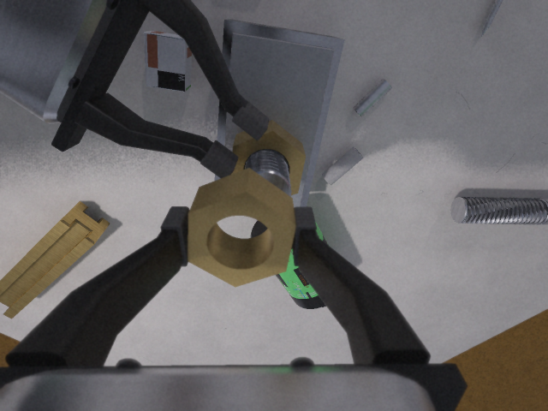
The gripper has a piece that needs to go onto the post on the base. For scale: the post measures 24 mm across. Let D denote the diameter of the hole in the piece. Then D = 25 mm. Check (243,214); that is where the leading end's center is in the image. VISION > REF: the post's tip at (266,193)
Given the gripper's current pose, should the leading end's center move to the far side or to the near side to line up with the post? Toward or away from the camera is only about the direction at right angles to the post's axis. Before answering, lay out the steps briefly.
Leading end at (243,214), post at (266,193)
Gap along the axis ≈ 16.0 mm
Pushed straight on, it lands at (246,196)
Its miss has a component of 4.4 px to the far side
Scale that way ≈ 1.87 px/mm
Offset = 4.4 / 1.87 = 2.4 mm
Answer: near side
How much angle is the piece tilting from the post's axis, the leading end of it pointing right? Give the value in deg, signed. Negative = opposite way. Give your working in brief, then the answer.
Leading end at (243,214)
20 mm back along its center line: (240,243)
If it were straight, that would be at (240,243)
The difference has a component of 0.0 px left
At about 2.69 px/mm, that's 0.0 / 2.69 = 0.0 mm
Its rear end leans asin(0.0 / 20) = 0° that way
Answer: 0
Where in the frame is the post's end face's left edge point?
(243,192)
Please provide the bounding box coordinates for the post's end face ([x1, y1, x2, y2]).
[243, 172, 289, 213]
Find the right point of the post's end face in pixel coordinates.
(289,195)
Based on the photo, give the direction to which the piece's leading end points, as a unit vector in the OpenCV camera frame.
[-0.02, -0.51, 0.86]
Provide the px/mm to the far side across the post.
1.9
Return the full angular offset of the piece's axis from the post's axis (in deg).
0
